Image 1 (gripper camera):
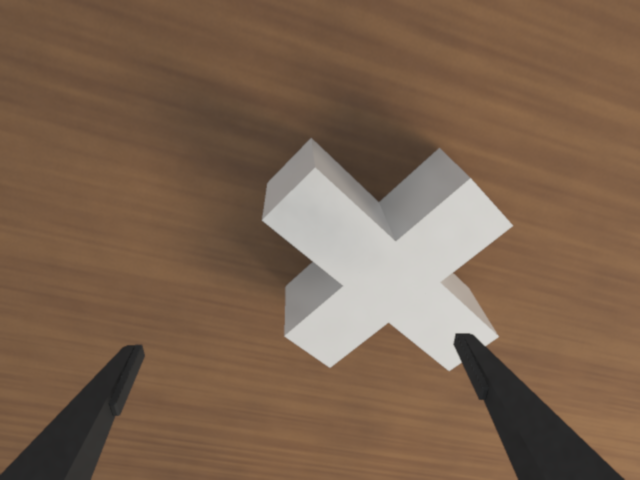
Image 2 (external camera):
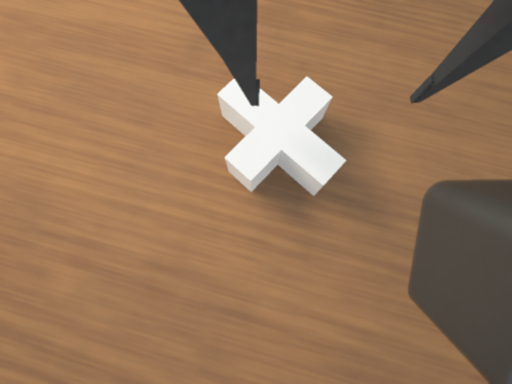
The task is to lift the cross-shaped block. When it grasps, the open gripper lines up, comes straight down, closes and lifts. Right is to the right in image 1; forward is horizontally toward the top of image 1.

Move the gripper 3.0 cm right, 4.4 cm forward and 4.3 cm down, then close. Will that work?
No
